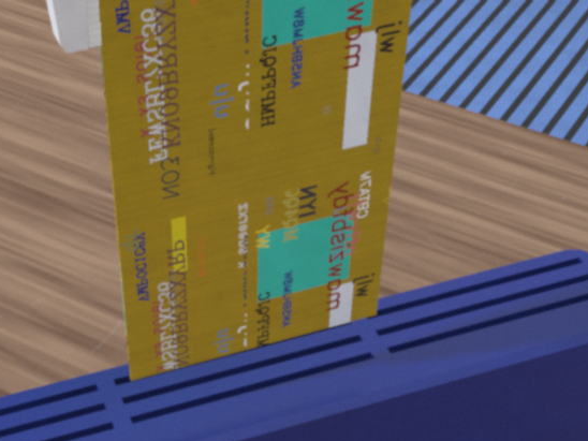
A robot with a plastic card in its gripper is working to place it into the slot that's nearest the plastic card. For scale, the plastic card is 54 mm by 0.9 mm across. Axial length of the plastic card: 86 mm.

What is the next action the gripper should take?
It's lined up and straight, so push it straight in.
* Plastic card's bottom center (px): (255, 346)
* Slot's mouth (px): (254, 387)
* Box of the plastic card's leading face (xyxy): [136, 314, 370, 379]
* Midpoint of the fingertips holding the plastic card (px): (259, 9)
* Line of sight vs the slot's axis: 44°
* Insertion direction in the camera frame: [0.02, 0.68, 0.73]

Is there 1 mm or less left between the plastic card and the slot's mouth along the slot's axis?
No
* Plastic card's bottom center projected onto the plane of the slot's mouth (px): (254, 387)
